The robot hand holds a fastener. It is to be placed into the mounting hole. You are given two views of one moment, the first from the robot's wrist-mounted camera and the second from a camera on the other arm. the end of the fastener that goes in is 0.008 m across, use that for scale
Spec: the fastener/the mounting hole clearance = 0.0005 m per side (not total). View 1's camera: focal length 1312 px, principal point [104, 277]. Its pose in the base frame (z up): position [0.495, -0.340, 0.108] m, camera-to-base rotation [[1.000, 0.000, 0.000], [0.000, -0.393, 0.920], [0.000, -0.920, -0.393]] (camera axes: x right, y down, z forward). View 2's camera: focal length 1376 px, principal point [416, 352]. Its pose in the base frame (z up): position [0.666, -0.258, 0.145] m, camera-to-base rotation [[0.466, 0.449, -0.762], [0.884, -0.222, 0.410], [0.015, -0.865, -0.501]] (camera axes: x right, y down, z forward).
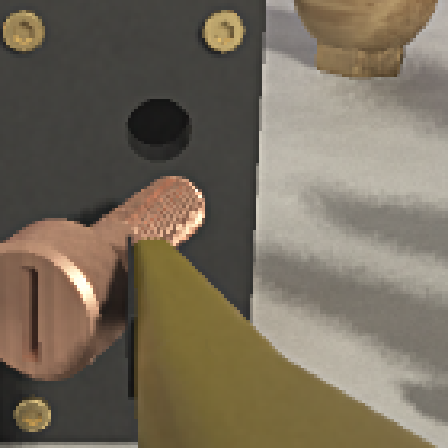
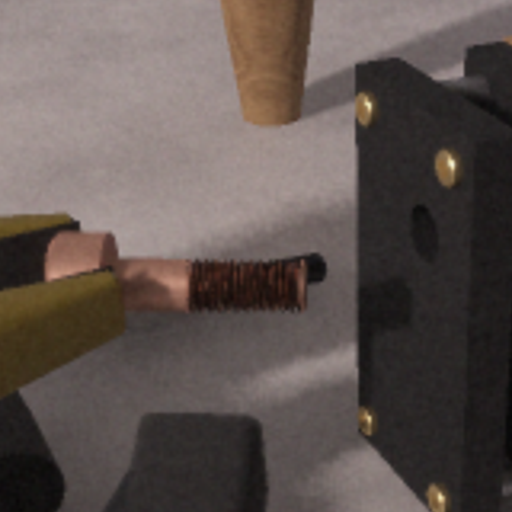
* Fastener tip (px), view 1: [176, 205]
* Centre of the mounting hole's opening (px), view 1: [158, 130]
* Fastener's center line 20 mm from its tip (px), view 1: [101, 261]
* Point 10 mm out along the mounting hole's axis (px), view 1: [161, 153]
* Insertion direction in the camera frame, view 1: [0.00, -0.39, 0.92]
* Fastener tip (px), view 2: [305, 286]
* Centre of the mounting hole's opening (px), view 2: [424, 233]
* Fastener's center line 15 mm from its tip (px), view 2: [200, 285]
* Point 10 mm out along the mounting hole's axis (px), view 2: [363, 246]
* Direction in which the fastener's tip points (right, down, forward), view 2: [1.00, 0.01, 0.01]
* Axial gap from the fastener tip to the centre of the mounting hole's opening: 20.0 mm
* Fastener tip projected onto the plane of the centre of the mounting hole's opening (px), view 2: [428, 259]
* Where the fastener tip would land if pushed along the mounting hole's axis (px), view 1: [169, 155]
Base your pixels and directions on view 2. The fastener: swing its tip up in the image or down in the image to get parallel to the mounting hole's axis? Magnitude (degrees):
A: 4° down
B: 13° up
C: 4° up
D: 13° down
B
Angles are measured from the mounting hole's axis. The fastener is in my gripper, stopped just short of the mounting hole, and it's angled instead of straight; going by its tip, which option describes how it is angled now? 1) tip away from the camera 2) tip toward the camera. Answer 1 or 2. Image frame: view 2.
2
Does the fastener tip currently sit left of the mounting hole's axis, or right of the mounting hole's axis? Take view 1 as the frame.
Right
